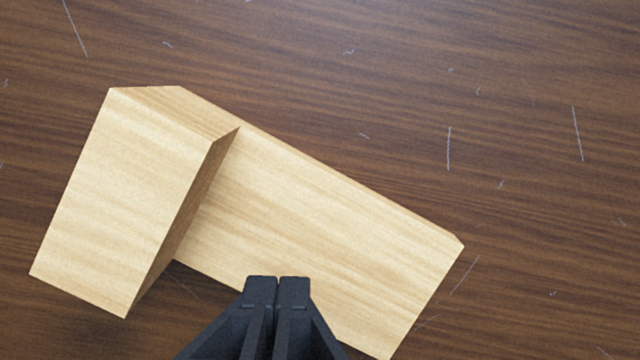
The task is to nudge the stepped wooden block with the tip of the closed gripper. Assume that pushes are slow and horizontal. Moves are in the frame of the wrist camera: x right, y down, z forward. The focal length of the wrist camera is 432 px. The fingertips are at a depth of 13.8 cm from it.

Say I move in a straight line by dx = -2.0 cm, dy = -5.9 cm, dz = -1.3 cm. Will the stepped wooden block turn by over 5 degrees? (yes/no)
yes

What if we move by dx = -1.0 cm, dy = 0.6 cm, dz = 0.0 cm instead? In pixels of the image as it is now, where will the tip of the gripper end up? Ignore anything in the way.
(245, 321)

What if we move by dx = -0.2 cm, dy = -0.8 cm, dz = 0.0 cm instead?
(273, 277)

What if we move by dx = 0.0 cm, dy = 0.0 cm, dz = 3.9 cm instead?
(287, 275)
